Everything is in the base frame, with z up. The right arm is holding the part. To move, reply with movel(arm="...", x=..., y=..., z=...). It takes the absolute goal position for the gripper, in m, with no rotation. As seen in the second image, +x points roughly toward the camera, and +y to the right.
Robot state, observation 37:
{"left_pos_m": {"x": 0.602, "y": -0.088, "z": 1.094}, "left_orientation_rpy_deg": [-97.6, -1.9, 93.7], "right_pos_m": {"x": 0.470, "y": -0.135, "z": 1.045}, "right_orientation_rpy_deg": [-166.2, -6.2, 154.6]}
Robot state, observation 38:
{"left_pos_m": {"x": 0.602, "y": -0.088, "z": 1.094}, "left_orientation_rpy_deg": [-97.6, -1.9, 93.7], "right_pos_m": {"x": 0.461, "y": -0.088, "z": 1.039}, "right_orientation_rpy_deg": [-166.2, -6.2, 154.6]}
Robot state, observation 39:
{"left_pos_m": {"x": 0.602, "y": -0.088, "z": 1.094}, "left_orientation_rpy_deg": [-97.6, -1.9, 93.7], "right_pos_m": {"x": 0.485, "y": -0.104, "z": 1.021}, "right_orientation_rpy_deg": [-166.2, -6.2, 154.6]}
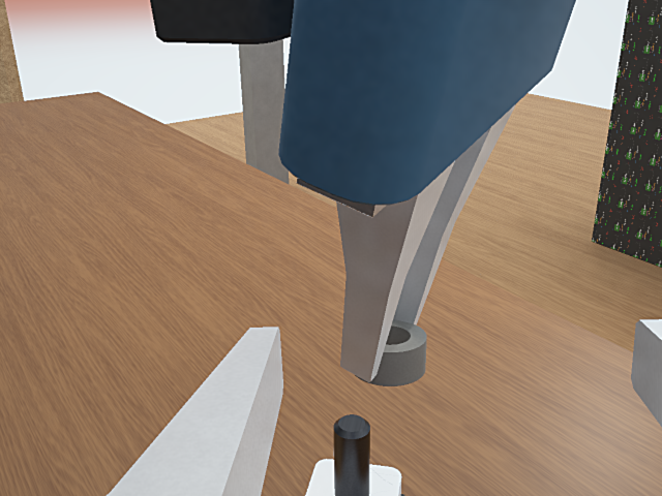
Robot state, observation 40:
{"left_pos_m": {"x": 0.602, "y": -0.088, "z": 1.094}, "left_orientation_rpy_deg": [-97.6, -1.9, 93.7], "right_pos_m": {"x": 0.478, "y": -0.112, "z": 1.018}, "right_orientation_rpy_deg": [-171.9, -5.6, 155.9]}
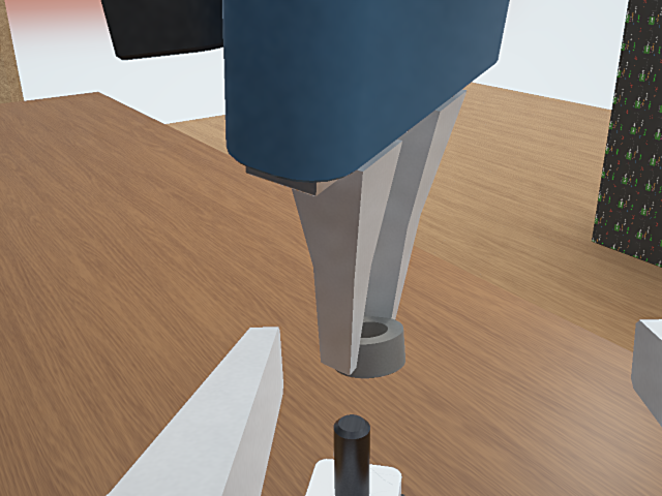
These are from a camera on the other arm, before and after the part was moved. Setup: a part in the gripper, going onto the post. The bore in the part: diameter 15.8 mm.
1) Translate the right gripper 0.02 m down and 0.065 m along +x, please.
movel(arm="right", x=0.543, y=-0.112, z=0.998)
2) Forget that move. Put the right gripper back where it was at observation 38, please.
movel(arm="right", x=0.461, y=-0.088, z=1.039)
